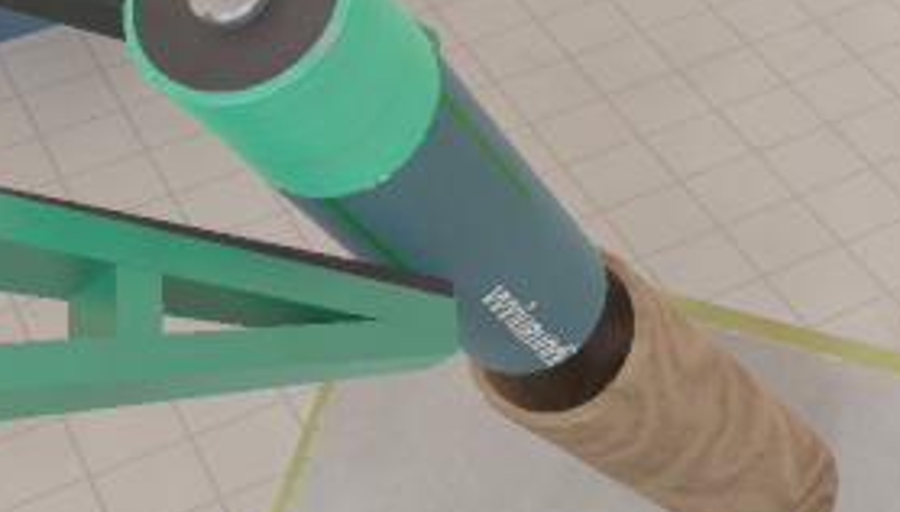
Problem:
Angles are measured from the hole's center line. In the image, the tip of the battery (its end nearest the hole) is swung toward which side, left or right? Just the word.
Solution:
left
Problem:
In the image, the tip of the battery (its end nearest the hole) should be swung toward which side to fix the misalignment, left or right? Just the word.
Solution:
right
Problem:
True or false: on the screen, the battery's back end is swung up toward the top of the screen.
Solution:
True
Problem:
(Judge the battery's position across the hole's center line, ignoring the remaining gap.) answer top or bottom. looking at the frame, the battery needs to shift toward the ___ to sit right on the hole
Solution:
bottom
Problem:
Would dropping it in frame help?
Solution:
Yes
